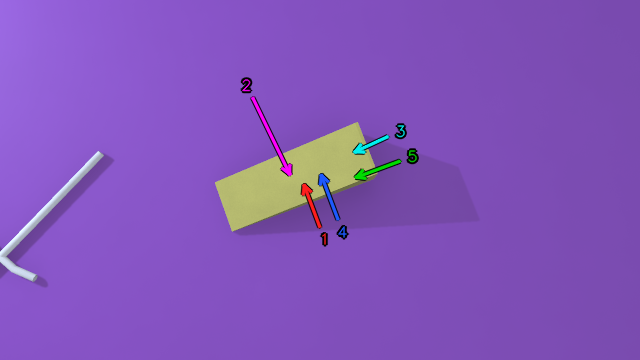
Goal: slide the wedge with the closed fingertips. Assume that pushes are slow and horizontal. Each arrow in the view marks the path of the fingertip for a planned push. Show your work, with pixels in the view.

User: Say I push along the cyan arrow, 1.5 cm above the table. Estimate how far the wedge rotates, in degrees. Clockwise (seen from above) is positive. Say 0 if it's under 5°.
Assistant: Center of mass: (313, 171)
Path: (387, 136) to (355, 151)
The line of the push goes through the center of mass.
That leaves almost no lever to turn it.
Answer: 0
